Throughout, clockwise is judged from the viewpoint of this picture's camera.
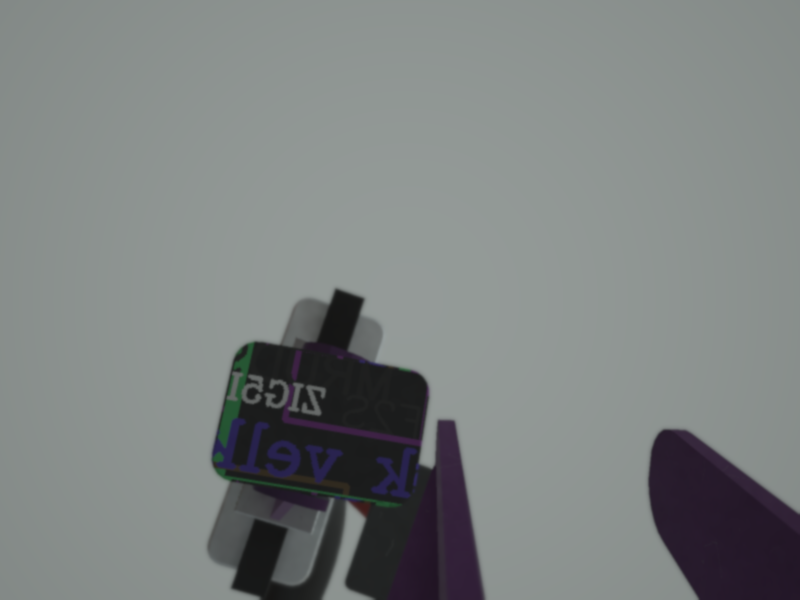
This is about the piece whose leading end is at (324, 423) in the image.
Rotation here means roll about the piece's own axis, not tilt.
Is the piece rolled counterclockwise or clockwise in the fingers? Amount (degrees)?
8° counterclockwise
